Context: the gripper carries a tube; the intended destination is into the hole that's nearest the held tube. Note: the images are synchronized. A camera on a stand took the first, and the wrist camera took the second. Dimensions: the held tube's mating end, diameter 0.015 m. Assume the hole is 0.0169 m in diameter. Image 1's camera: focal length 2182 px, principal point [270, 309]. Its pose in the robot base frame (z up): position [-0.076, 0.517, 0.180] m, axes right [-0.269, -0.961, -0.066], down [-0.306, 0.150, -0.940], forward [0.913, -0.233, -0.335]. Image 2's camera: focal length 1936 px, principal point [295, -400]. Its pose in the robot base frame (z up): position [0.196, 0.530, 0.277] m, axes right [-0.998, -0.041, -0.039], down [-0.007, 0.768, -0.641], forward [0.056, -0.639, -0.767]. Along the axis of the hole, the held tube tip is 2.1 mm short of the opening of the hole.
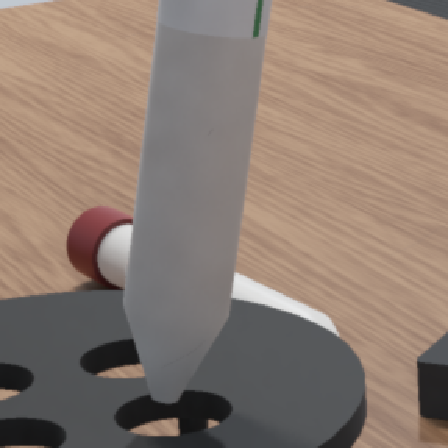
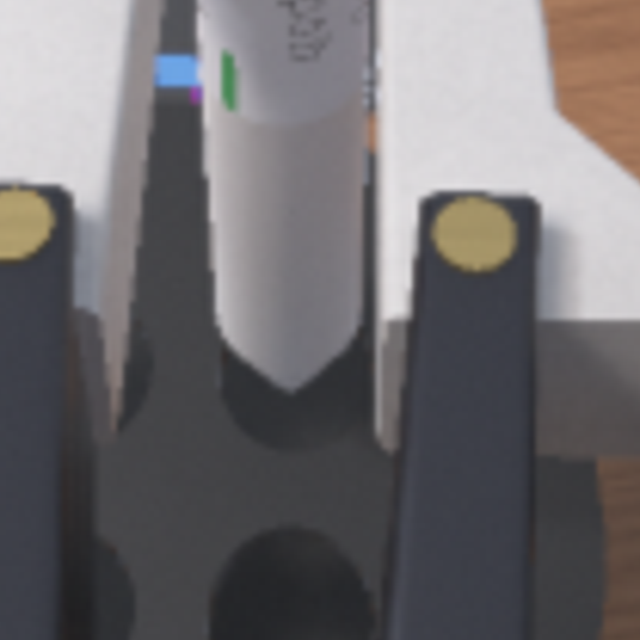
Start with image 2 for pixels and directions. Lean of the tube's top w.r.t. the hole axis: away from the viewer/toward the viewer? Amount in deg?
away, 11 deg
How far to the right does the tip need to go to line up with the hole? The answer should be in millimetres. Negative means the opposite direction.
1
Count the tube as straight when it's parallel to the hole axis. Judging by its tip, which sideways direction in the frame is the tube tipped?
Left
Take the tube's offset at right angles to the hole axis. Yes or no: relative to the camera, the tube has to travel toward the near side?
No
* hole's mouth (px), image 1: [173, 412]
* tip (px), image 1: [164, 398]
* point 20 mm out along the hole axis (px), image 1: [161, 279]
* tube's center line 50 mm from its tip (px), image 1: [208, 53]
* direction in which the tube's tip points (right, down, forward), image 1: [-0.13, 0.94, 0.30]
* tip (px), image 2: [290, 373]
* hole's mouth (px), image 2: [296, 371]
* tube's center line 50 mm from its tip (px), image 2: [284, 82]
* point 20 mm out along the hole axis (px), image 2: [288, 304]
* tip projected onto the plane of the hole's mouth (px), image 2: [291, 380]
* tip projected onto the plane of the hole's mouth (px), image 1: [165, 412]
